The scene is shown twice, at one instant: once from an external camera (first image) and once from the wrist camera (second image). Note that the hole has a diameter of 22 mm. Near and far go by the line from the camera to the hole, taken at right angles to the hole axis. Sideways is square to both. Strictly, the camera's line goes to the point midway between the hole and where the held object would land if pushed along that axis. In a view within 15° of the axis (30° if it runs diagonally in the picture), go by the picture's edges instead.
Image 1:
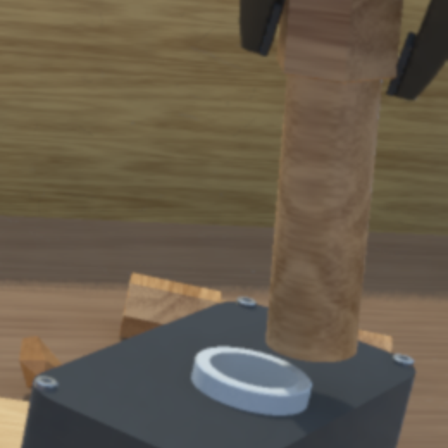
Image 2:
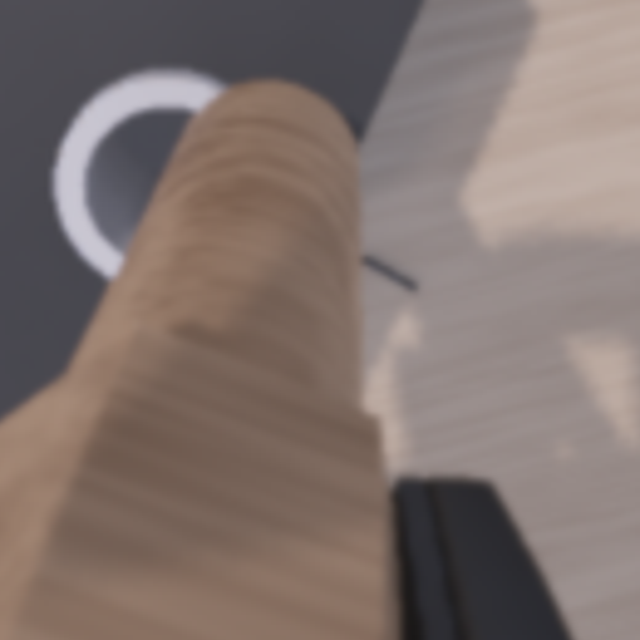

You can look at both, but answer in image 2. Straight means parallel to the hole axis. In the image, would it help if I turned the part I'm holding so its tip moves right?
No
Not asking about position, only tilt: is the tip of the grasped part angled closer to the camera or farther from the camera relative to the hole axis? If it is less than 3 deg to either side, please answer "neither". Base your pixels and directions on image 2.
neither
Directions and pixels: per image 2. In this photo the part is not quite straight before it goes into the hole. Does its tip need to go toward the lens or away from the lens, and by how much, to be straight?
Away from the lens, 2°
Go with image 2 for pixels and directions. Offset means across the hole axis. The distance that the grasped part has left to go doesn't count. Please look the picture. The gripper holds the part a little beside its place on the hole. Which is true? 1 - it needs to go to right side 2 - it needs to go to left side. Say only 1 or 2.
2
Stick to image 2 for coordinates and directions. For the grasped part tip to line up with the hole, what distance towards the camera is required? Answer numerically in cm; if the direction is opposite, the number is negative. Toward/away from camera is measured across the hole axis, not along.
-0.40
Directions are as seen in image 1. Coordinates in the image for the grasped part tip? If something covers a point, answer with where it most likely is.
[310, 345]
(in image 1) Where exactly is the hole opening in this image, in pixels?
[253, 369]
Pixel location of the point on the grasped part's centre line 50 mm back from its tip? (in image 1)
[327, 155]
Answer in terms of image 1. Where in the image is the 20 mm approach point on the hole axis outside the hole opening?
[270, 296]
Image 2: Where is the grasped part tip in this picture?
[268, 169]
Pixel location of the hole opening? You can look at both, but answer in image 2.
[168, 189]
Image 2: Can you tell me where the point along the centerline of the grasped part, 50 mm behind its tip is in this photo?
[224, 368]
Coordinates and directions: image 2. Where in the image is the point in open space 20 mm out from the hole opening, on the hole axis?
[165, 240]
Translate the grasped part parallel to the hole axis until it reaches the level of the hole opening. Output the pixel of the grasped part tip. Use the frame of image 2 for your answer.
[264, 152]
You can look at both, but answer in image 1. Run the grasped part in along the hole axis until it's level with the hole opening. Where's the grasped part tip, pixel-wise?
[303, 375]
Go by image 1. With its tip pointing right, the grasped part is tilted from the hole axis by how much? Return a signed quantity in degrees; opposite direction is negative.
+7
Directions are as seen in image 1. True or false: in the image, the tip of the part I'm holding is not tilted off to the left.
True
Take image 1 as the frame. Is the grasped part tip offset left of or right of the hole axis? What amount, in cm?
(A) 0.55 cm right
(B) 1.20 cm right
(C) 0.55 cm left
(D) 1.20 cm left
B
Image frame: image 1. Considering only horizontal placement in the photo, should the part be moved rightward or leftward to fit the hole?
It should be moved leftward.
